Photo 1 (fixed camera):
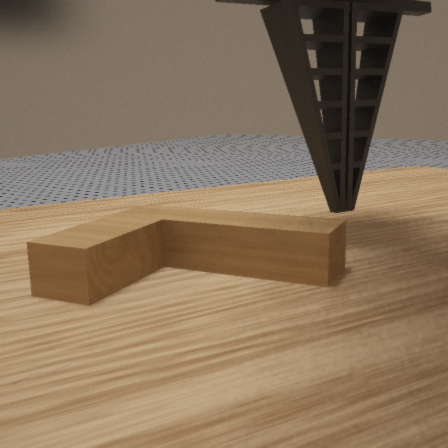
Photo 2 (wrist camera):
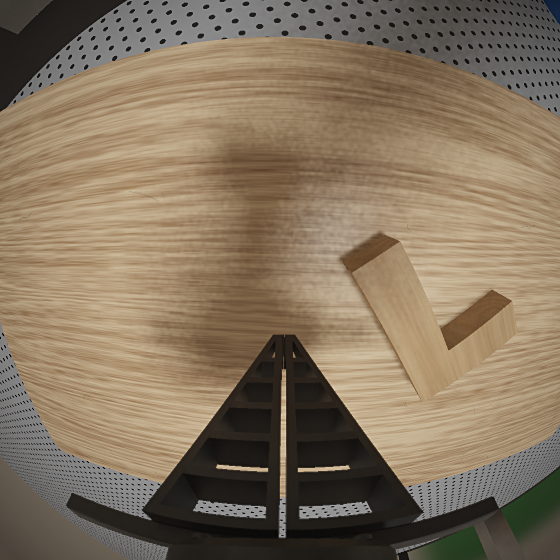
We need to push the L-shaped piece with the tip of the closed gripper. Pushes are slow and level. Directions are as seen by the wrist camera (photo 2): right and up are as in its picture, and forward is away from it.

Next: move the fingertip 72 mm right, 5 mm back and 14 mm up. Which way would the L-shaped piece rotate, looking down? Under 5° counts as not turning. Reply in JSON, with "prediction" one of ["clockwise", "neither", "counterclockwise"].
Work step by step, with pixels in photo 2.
The push goes from [284, 338] to [415, 310].
In photo 2, it goes mostly right.
The center of mass is at [435, 329]. Projected to the push's height, it's at [438, 333].
The push's line passes above the center of mass.
Pushing right, above the center of mass, turns it clockwise.
Answer: {"prediction": "clockwise"}

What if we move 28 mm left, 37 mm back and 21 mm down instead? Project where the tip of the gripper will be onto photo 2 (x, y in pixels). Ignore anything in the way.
[217, 403]
